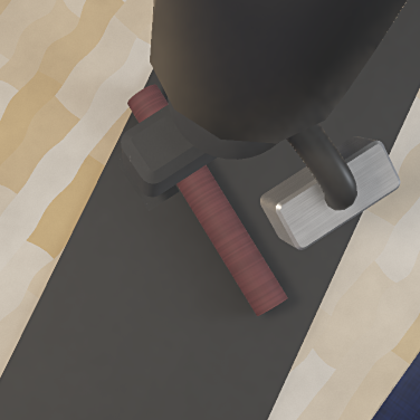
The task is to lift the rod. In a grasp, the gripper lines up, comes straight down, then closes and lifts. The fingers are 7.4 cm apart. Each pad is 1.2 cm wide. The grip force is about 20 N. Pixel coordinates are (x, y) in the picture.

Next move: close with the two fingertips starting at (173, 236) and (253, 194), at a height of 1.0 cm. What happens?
It's held firmly, and lifts cleanly.
